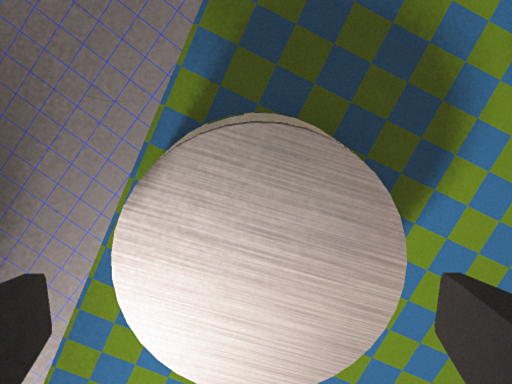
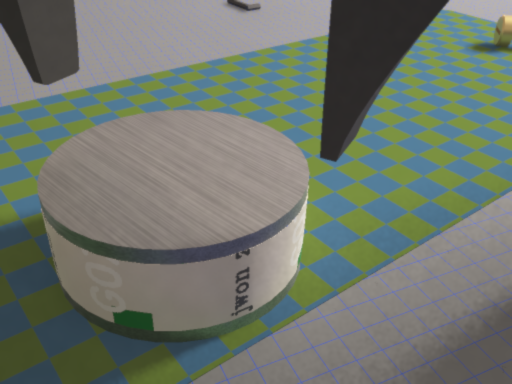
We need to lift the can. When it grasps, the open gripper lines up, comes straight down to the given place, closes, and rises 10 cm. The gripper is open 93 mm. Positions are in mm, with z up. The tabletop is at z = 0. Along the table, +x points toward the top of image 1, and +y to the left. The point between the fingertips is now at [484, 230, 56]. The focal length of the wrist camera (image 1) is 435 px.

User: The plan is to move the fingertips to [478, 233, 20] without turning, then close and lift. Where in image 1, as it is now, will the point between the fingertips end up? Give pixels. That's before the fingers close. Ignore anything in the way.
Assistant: [235, 260]

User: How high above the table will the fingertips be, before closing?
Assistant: 20 mm

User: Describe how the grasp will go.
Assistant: A finger hits the can on the way in.

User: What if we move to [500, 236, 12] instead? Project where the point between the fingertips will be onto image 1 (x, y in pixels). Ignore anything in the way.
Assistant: [225, 190]

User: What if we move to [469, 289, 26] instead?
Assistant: [56, 297]

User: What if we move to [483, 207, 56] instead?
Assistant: [338, 306]

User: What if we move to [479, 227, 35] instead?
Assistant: [257, 280]
